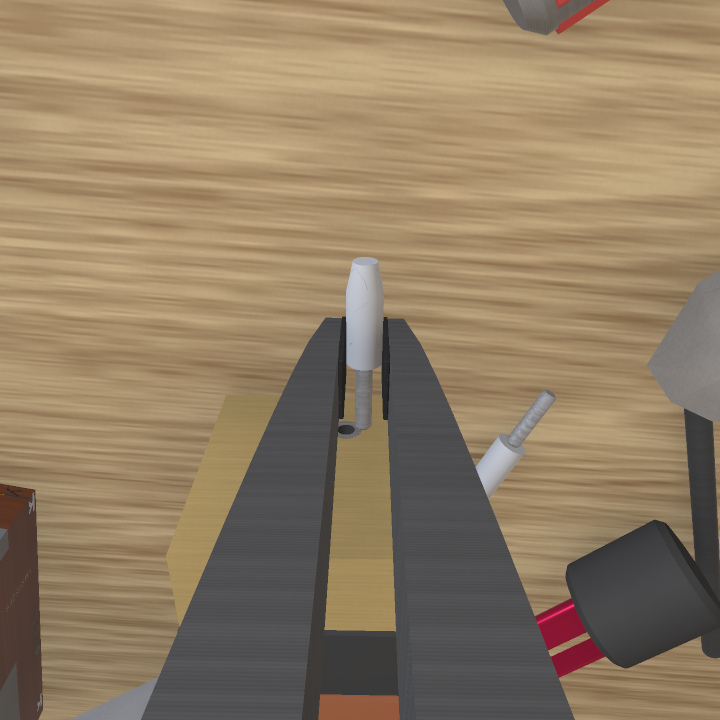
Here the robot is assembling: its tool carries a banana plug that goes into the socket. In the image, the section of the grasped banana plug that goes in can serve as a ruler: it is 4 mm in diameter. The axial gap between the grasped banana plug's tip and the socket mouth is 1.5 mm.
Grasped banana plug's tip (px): (363, 426)
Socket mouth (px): (346, 429)
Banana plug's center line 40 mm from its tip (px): (365, 270)
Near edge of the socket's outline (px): (346, 434)
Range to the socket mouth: 15.6 cm
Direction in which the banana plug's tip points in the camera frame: [-0.01, 0.88, 0.48]
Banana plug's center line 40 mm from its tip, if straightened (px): (365, 270)
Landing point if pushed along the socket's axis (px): (363, 431)
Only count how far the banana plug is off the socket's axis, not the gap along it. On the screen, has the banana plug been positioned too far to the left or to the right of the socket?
It has been positioned too far to the right.
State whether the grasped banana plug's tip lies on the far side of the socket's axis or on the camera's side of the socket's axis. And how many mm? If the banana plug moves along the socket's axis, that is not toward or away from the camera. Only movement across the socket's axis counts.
Camera's side, 0.7 mm
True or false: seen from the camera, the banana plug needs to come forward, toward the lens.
False
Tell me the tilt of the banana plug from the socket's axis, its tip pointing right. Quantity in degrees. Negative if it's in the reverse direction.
0
